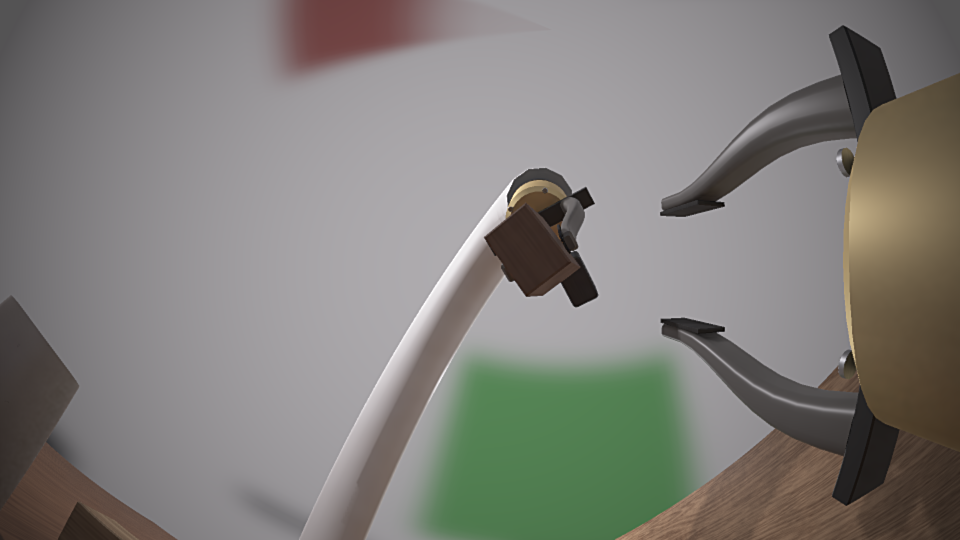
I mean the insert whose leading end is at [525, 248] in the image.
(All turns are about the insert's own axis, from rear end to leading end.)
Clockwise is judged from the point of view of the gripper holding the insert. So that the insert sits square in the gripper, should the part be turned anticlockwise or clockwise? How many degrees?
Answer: anticlockwise, 11°

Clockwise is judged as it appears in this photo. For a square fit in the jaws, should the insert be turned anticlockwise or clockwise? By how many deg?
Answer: clockwise, 11°
